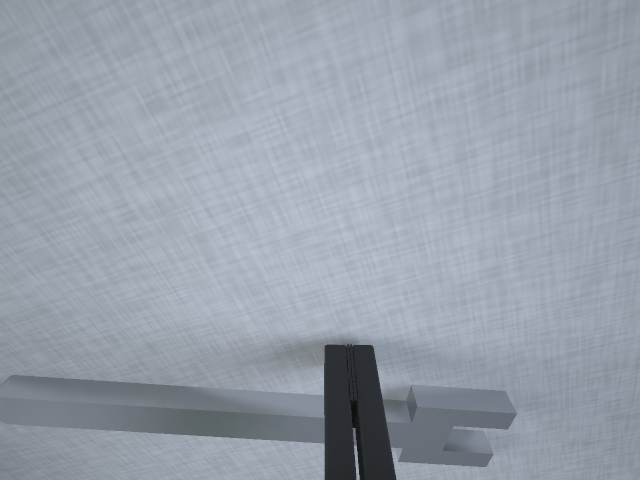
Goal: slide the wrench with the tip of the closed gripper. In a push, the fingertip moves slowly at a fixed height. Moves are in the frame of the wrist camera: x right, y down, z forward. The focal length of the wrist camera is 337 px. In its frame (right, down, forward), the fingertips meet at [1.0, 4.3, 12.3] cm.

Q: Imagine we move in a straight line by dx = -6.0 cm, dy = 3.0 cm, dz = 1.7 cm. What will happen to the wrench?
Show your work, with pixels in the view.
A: The push goes from [348, 357] to [201, 415].
In the view, it goes mostly left.
The center of mass is at [277, 416].
The push's line passes above the center of mass.
Pushing left, above the center of mass, turns it counterclockwise.
Answer: It slides, and turns counterclockwise by about 10° (seen from above).

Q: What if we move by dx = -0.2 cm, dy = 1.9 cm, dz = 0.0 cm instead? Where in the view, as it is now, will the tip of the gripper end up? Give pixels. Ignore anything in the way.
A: [342, 409]
